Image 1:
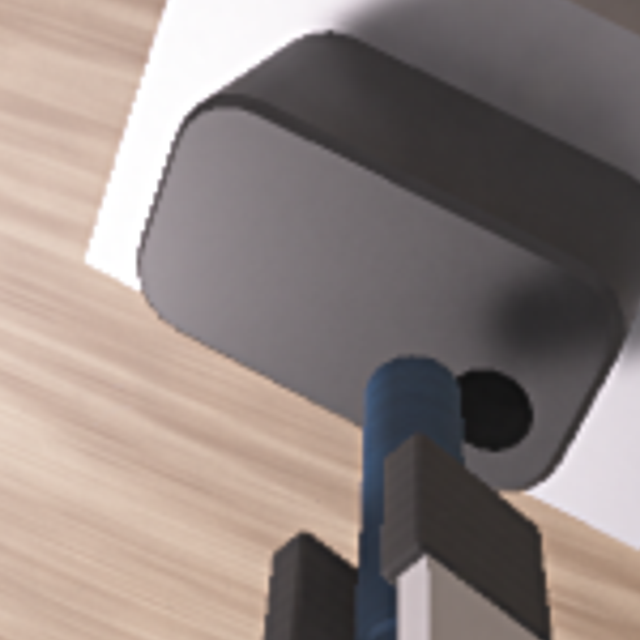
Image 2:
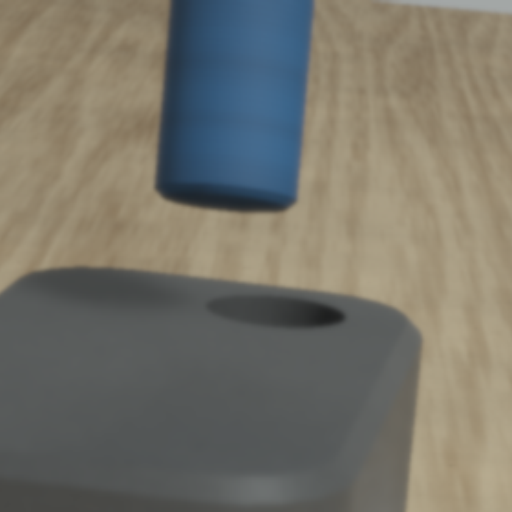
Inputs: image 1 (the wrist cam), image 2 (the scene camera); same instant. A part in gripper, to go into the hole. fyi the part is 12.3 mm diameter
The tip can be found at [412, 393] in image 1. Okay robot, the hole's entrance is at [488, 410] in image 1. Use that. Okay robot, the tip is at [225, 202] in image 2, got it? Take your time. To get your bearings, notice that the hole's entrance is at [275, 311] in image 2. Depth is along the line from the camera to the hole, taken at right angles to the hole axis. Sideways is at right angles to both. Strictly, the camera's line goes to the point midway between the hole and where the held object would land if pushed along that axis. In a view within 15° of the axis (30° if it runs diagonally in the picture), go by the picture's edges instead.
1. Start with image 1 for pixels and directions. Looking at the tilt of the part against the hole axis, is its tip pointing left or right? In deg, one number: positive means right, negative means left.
-18
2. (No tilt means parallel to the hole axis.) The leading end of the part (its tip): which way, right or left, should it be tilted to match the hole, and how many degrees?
Right, 18°
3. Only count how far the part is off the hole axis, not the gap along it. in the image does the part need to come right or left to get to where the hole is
right
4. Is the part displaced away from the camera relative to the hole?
No
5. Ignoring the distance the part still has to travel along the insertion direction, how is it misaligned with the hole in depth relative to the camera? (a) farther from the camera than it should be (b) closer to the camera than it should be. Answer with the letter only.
b
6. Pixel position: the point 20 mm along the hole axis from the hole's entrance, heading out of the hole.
[446, 482]
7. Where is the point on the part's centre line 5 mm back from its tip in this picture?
[413, 414]
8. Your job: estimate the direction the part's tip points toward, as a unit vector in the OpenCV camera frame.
[0.00, -0.49, 0.87]
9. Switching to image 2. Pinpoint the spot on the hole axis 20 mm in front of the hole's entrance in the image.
[293, 89]
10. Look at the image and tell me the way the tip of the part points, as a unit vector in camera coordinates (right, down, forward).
[-0.08, 1.00, -0.03]
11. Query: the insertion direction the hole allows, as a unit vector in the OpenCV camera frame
[-0.09, 0.95, 0.28]
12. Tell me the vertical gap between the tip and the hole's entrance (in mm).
11.0 mm
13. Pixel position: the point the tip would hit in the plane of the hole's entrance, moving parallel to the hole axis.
[215, 328]
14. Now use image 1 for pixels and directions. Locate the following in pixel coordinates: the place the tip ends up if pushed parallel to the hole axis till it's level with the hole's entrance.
[437, 357]
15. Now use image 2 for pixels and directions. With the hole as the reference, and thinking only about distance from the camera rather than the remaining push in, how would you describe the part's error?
Closer to the camera than the target
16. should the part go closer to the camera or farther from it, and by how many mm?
farther from the camera, 8.7 mm
